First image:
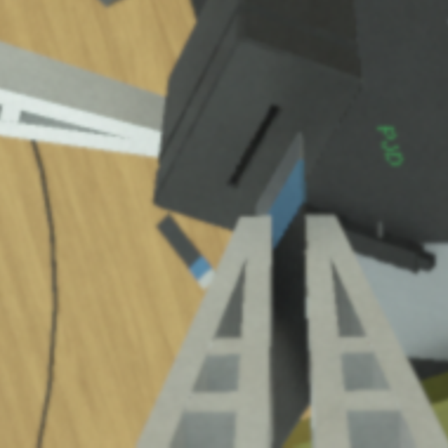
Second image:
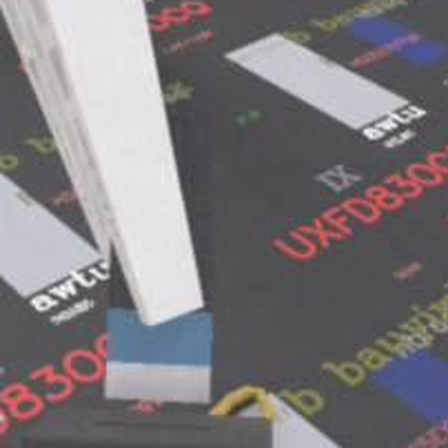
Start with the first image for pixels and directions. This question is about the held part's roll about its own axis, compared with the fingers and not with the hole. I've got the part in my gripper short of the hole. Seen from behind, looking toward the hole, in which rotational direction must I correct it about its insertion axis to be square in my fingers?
Counter-clockwise
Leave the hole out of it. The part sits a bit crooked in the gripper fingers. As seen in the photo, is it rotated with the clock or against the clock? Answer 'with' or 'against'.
with
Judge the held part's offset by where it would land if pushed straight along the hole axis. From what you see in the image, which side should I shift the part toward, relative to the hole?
The left
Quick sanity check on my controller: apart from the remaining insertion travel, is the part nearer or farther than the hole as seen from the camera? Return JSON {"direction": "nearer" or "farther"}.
{"direction": "farther"}
